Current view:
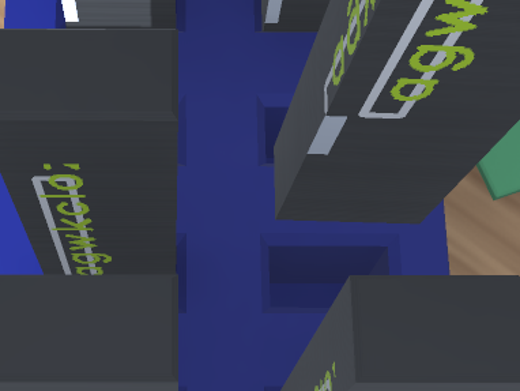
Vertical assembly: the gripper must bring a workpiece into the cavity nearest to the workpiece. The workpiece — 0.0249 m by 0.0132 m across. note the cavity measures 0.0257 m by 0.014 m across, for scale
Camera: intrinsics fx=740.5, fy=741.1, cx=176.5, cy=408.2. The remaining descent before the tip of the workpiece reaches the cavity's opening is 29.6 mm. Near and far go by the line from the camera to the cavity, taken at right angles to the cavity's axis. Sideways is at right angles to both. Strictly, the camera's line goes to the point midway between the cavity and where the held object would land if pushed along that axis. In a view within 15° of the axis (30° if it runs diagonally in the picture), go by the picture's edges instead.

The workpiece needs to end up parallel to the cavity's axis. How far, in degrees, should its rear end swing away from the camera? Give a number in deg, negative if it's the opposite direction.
1.4

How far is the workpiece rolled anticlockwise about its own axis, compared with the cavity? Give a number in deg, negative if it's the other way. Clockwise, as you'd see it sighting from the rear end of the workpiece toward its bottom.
0.0

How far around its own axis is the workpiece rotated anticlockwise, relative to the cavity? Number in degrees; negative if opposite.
0.0

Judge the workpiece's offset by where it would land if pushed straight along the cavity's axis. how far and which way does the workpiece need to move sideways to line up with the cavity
5 mm right

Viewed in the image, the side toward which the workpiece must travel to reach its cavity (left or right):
Right

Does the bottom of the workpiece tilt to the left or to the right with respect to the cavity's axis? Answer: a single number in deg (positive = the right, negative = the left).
-4.5

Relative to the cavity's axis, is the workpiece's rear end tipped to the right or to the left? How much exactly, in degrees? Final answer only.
4.5° right

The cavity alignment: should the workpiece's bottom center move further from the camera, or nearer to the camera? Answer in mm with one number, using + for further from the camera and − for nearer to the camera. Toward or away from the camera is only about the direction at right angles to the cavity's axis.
-1

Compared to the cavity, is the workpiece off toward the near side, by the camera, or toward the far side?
Toward the far side, 1 mm.
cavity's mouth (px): (331, 272)
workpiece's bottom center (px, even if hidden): (345, 187)
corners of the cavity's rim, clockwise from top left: (269, 241), (390, 242), (394, 304), (271, 304)
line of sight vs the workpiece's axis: 30.3°
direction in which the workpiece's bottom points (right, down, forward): [-0.07, 0.16, 0.98]
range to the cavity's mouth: 16.2 cm
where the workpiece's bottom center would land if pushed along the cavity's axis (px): (312, 258)
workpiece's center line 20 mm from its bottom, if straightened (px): (376, 118)
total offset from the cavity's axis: 5 mm
